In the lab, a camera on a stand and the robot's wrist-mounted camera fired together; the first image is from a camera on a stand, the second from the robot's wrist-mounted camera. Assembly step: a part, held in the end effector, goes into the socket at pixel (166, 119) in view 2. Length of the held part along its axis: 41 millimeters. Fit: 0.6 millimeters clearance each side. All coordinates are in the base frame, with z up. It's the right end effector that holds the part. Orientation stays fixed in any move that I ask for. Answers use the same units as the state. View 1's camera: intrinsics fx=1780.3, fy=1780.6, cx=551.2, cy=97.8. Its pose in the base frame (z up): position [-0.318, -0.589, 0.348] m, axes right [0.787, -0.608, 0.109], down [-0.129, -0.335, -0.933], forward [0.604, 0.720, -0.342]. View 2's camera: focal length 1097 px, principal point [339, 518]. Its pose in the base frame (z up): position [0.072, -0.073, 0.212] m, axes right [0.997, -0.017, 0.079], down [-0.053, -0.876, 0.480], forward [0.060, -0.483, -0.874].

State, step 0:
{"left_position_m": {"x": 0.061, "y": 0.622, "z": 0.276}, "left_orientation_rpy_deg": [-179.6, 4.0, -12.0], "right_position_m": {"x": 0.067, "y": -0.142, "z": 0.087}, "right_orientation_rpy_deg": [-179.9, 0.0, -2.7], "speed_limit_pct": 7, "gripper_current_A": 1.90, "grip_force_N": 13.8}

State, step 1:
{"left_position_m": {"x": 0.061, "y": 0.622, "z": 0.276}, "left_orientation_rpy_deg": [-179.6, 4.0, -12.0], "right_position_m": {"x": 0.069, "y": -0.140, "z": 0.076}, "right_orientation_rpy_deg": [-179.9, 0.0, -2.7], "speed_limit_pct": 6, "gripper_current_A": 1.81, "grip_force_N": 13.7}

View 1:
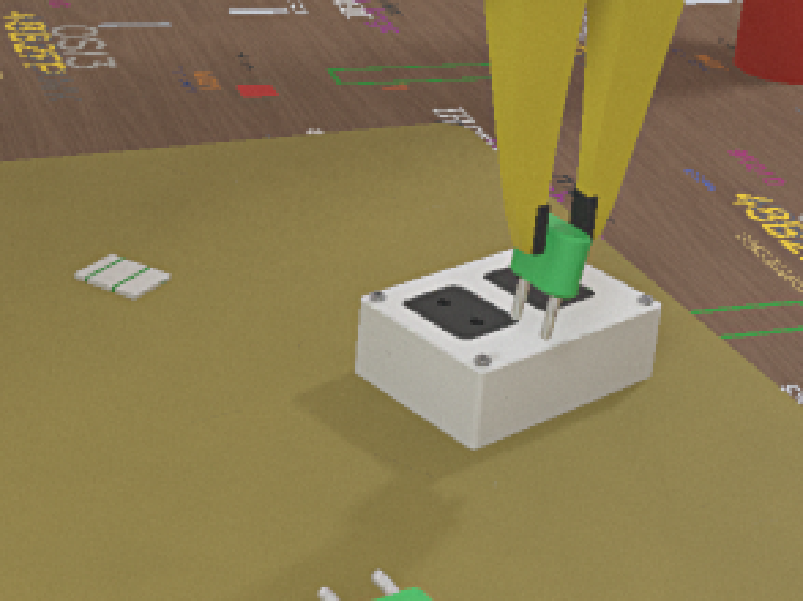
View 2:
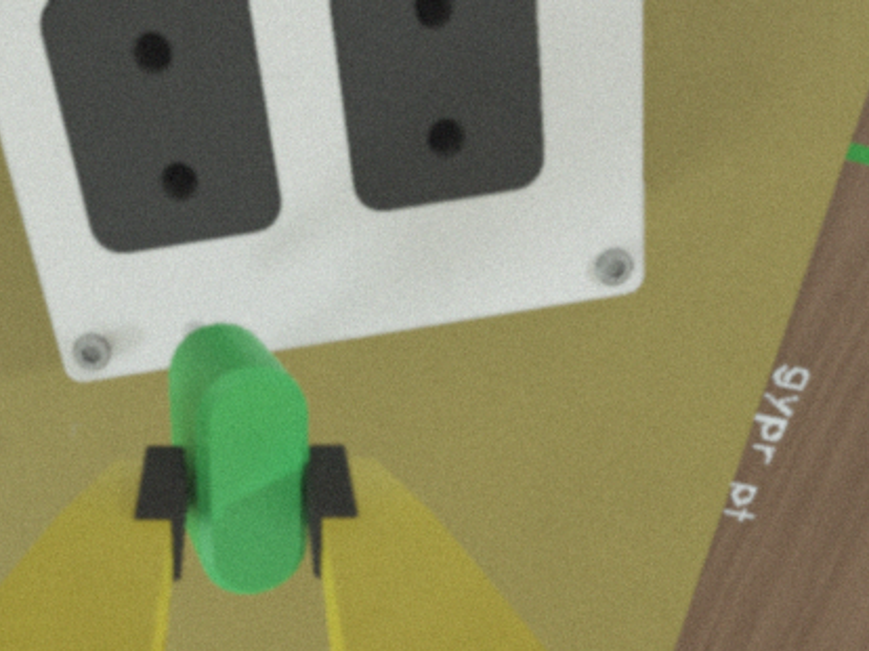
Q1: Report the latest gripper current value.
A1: 1.81 A
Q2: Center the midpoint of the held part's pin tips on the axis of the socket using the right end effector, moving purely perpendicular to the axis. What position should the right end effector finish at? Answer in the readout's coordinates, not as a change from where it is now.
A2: {"x": 0.067, "y": -0.100, "z": 0.076}
